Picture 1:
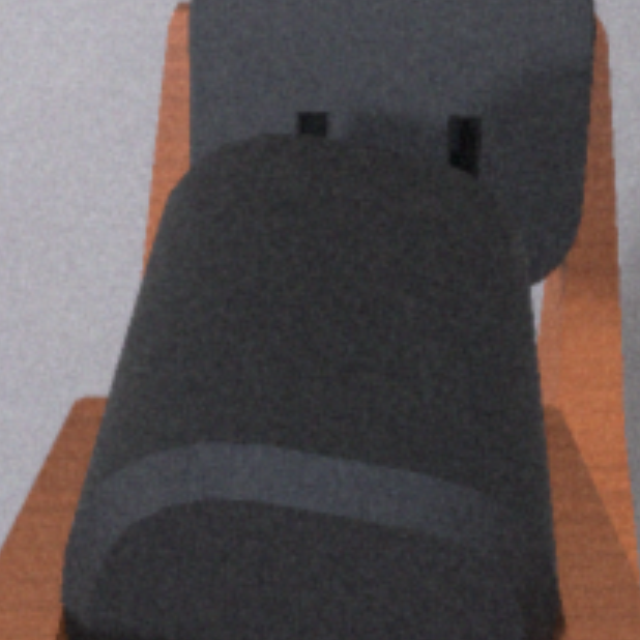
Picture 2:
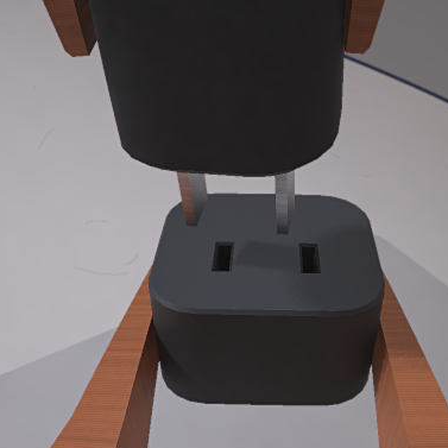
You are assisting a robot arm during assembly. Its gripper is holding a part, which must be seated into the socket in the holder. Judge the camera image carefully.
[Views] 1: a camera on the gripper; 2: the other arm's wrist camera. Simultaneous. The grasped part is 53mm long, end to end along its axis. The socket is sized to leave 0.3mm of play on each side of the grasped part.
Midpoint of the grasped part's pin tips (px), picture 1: (346, 181)
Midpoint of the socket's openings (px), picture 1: (388, 157)
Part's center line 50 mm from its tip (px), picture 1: (304, 612)
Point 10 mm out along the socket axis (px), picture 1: (393, 191)
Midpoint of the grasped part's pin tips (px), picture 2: (241, 216)
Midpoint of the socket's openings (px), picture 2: (266, 256)
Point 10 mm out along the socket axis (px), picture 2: (267, 197)
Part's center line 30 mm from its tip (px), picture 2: (222, 16)
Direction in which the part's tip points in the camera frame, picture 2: [0.04, 0.61, 0.79]
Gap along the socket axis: 7 mm
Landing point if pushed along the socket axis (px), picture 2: (241, 256)
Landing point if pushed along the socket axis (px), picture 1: (345, 158)
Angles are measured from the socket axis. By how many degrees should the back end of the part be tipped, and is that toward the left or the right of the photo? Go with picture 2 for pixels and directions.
3°, toward the right.
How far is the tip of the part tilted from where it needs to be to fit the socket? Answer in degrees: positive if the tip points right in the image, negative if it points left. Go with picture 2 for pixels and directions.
+3°
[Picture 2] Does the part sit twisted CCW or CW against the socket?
It sits twisted 10° CW.
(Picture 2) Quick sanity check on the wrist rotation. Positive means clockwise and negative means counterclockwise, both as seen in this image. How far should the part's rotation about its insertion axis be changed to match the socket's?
-10°
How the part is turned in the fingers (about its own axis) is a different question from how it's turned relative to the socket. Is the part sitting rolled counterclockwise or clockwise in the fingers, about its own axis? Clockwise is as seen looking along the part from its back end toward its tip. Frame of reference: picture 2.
Clockwise
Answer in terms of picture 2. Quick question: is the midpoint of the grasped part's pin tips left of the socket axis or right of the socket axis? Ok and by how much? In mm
Left, 4 mm
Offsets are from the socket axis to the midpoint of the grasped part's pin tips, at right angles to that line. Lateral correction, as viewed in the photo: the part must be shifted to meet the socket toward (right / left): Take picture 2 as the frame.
Right
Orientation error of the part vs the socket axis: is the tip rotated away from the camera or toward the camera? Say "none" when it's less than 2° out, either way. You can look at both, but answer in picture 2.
Away
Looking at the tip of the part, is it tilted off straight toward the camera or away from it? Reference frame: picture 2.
Away
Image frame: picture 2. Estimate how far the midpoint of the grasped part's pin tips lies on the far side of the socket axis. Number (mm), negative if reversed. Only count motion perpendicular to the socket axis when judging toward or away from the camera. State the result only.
0
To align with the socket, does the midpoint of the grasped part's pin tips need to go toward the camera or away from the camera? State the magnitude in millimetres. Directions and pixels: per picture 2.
0 mm
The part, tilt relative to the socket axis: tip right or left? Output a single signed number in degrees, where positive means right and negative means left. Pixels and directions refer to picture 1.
4
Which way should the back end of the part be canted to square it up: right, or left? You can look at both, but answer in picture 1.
It should be canted right.
